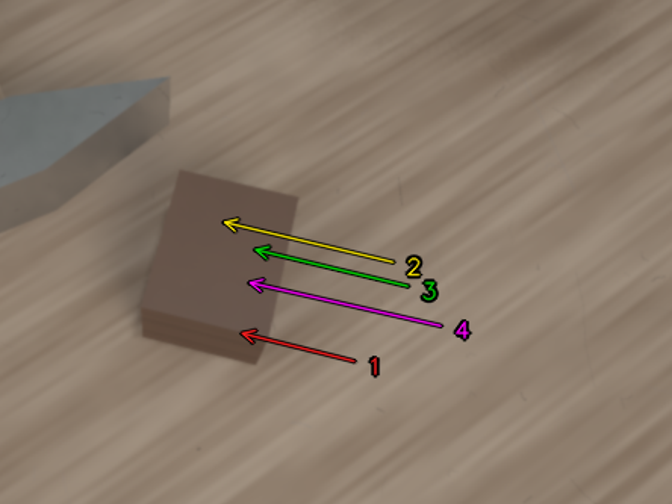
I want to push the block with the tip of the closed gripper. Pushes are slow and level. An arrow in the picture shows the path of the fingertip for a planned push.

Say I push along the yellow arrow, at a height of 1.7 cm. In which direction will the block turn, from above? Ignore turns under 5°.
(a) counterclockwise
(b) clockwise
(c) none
a
